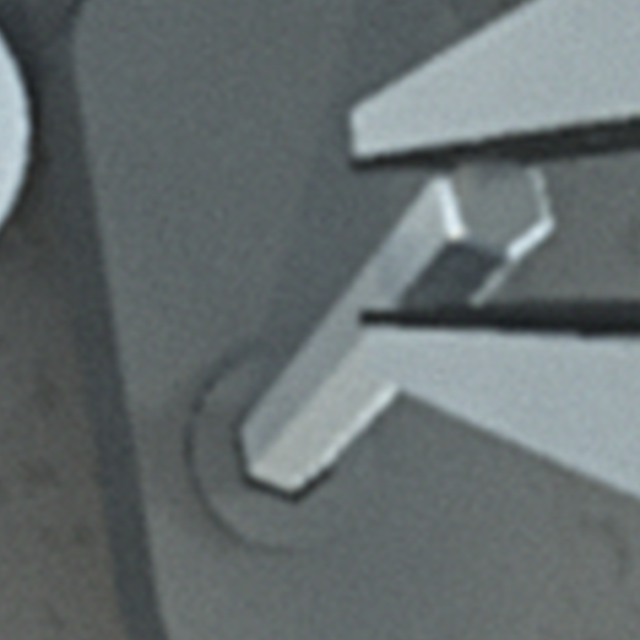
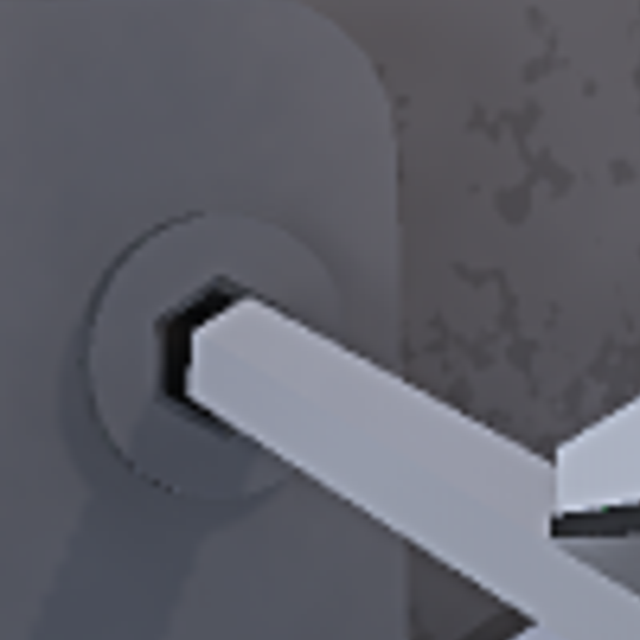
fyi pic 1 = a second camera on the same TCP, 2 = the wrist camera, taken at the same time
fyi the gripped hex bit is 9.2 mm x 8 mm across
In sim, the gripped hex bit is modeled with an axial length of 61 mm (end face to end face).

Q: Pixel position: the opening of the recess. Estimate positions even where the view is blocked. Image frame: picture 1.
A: [284, 450]
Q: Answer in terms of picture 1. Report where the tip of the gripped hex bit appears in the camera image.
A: [280, 449]
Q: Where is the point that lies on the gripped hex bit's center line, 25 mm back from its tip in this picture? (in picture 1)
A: [353, 365]
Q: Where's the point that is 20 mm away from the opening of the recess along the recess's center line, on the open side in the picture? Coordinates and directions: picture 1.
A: [361, 429]
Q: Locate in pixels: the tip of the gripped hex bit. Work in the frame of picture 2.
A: [239, 359]
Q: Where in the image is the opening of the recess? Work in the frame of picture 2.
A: [223, 357]
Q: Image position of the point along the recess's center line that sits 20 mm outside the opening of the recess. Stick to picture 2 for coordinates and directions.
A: [347, 375]
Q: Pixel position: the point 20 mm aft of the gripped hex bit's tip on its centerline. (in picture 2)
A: [378, 443]
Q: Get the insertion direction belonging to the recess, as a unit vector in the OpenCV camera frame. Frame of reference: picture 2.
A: [-0.38, -0.15, 0.91]
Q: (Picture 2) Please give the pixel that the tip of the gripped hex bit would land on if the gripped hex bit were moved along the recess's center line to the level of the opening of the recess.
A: [233, 358]
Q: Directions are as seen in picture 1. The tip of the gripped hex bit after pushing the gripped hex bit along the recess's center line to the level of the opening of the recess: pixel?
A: [277, 450]
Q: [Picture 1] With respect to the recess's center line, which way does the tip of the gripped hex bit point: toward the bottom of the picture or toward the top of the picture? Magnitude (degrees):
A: 13 degrees down
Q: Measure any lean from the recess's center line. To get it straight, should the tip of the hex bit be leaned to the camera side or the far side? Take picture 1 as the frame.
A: Lean it 2° to the camera side.
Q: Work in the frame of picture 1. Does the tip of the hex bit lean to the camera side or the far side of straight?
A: It leans to the far side, by 2°.
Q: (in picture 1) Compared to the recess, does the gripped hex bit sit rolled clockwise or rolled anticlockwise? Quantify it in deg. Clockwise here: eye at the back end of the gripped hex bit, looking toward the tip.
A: 3 degrees clockwise
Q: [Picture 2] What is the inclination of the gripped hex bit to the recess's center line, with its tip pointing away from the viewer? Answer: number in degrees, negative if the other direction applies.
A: -5
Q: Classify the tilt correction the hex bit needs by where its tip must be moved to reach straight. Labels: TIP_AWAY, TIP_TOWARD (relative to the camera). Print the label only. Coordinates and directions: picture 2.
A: TIP_AWAY
